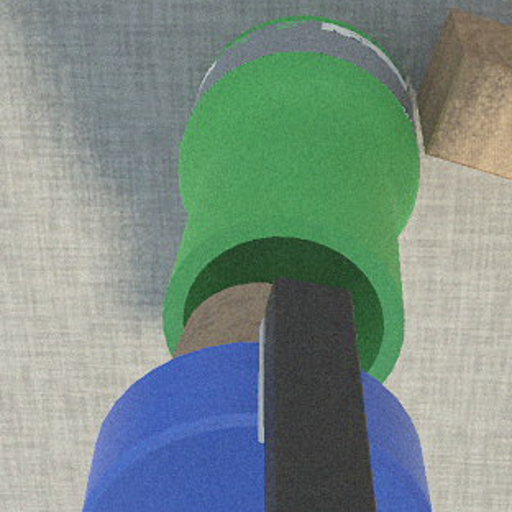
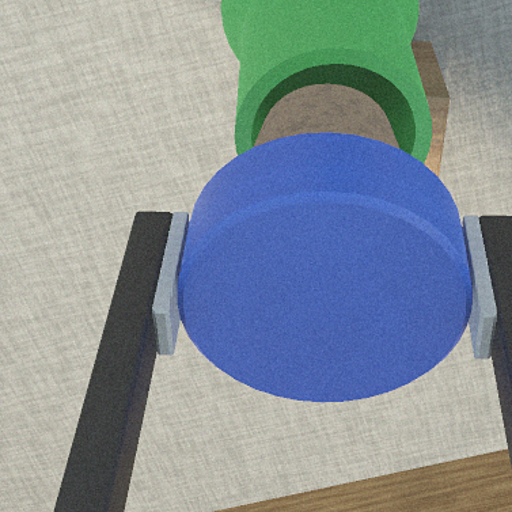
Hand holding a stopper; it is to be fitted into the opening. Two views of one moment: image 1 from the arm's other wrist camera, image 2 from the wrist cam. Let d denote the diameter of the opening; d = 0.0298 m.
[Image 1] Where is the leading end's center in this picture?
(259, 348)
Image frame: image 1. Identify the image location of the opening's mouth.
(282, 326)
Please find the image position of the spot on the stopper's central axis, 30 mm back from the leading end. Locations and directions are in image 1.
(257, 496)
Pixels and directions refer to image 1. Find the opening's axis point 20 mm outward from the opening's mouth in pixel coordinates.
(274, 405)
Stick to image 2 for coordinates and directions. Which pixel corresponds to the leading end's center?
(326, 137)
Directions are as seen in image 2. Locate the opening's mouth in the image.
(333, 136)
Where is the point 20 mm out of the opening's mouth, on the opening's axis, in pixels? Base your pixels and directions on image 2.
(340, 202)
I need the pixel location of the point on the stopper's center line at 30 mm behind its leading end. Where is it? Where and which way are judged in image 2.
(325, 260)
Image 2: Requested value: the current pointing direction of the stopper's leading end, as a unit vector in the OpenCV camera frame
[0.00, -0.53, 0.85]
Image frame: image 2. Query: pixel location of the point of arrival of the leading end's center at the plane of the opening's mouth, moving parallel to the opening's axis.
(325, 123)
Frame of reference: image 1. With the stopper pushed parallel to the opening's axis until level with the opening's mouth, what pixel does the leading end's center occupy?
(261, 330)
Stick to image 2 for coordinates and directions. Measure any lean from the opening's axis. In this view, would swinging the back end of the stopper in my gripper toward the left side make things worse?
Yes
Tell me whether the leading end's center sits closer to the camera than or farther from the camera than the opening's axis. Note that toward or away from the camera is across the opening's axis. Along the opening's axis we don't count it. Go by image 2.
closer
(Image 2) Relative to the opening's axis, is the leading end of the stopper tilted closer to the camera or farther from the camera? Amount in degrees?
closer, 4°
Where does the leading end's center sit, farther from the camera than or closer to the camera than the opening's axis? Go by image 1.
farther
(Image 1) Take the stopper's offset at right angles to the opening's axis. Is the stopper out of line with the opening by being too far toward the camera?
No
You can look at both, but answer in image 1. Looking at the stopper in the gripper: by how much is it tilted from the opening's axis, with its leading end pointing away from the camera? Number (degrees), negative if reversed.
-4
